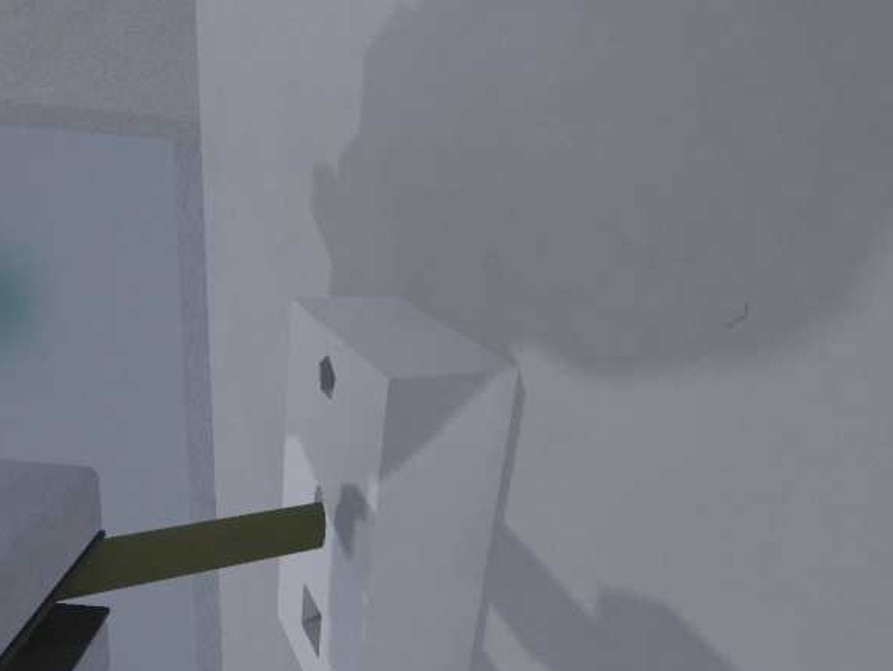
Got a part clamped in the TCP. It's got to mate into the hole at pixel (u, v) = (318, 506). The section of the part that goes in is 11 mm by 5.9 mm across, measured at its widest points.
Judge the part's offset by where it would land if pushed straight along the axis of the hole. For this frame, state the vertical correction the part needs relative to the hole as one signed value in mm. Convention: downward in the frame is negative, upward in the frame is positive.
+4 mm
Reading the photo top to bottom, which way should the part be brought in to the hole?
Toward the top
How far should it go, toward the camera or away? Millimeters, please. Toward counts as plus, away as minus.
-12 mm
